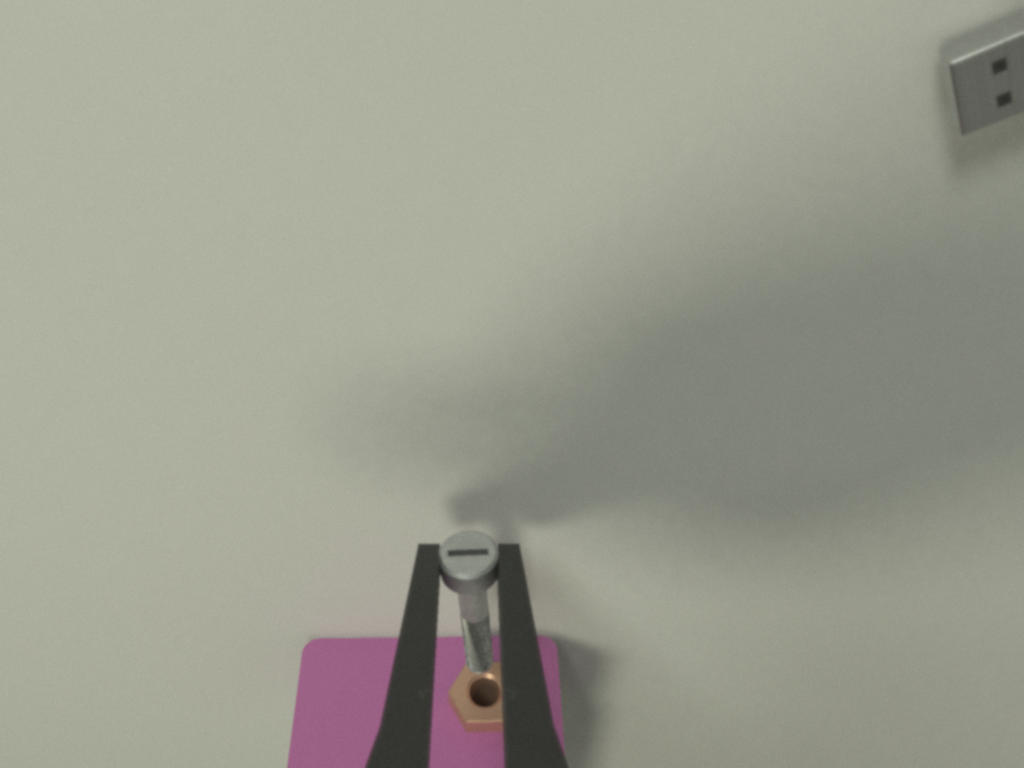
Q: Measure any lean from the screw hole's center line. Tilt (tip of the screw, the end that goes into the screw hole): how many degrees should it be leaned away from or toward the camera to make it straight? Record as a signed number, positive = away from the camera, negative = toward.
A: 3°
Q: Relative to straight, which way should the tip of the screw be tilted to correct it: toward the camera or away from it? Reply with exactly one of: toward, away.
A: away
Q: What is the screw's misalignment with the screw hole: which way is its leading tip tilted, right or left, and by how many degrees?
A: Right, 4 degrees
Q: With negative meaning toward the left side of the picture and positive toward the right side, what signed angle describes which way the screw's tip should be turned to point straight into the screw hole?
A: -4°
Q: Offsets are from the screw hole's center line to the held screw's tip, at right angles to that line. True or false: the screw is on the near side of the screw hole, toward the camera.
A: True
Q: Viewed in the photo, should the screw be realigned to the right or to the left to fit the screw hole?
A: Right
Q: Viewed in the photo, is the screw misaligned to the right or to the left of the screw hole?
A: Left
